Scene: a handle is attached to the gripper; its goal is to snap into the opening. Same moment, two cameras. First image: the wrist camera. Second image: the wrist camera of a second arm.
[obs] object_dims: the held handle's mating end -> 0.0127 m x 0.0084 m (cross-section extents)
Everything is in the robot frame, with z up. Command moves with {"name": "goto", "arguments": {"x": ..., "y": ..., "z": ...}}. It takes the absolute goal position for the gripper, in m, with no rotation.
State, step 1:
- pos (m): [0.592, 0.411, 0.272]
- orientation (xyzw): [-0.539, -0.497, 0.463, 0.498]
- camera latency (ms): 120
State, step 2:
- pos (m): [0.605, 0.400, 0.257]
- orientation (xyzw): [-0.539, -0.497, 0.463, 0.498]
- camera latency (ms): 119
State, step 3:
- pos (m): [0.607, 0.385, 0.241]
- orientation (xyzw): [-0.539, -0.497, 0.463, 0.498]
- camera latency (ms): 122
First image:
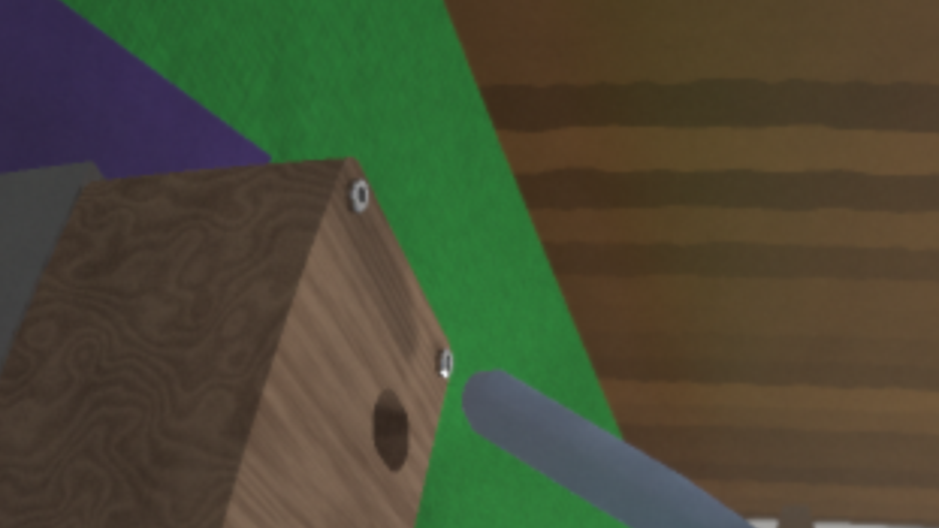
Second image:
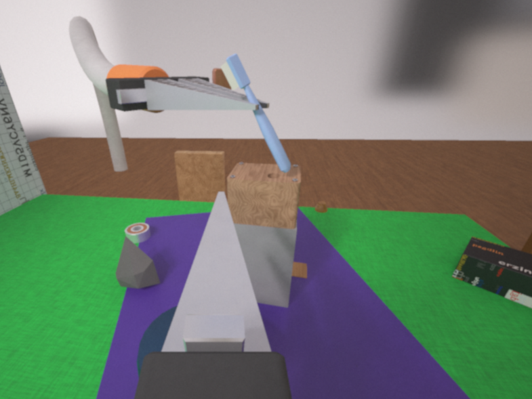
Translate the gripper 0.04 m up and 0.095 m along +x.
{"name": "goto", "arguments": {"x": 0.702, "y": 0.385, "z": 0.281}}
